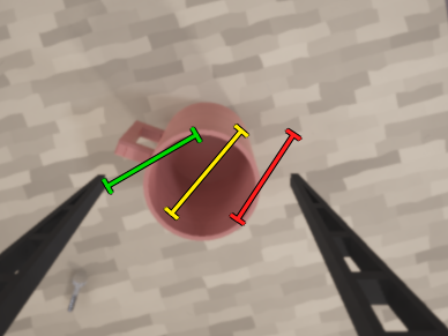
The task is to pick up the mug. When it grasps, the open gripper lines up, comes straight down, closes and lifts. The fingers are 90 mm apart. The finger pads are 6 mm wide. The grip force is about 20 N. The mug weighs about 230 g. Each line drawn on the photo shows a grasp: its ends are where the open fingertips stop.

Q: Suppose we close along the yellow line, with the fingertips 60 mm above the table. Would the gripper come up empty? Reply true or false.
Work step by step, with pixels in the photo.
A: Open fingertips: [171, 213] and [241, 130]
Way in: clear.
The fingers overlap it by 24 mm from their tips.
Width at the pads: 83 mm
Once gripped, the pads press on it head-on.
Weight: about 230 g
Center of mass: [198, 156], 8 mm horizontally from the middle of where it's gripped
The pads can hold that.
Answer: false
